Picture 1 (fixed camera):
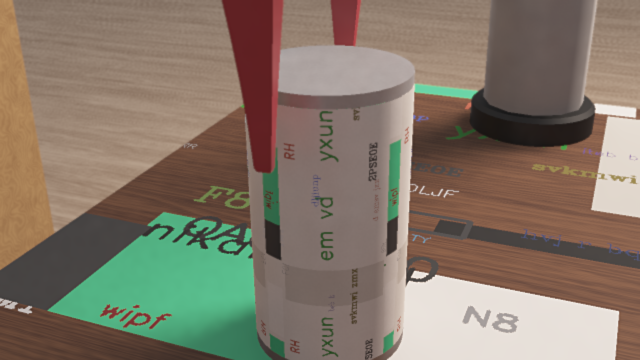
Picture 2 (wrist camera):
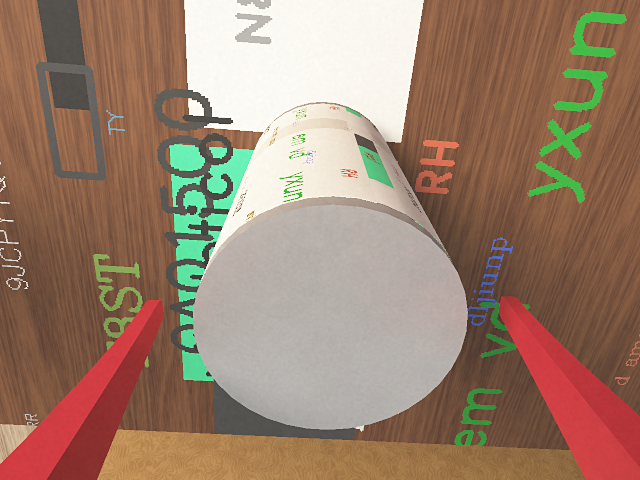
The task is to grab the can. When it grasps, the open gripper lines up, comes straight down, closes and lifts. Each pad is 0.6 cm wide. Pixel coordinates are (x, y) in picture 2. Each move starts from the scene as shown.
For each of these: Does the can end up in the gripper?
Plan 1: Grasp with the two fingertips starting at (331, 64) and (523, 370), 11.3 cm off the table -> No
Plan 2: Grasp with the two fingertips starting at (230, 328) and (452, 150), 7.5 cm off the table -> Yes
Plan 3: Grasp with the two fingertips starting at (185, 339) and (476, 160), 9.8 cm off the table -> Yes
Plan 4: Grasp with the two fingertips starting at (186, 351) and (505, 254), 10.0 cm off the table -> Yes
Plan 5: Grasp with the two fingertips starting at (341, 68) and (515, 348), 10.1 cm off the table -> No
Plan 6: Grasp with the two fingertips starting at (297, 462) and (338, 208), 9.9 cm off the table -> No
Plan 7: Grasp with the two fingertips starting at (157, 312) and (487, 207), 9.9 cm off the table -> Yes
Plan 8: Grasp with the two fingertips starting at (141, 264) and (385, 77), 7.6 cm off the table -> No
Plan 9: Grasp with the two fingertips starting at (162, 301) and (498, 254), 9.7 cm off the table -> Yes
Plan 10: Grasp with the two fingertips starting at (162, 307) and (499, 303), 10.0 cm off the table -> Yes
